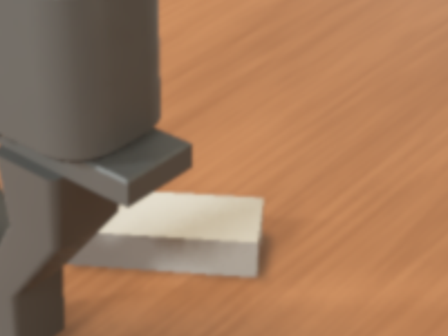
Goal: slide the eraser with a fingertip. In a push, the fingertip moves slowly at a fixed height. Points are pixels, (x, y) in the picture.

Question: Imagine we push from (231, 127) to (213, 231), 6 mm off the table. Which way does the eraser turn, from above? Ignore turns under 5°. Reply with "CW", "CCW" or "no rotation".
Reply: CW
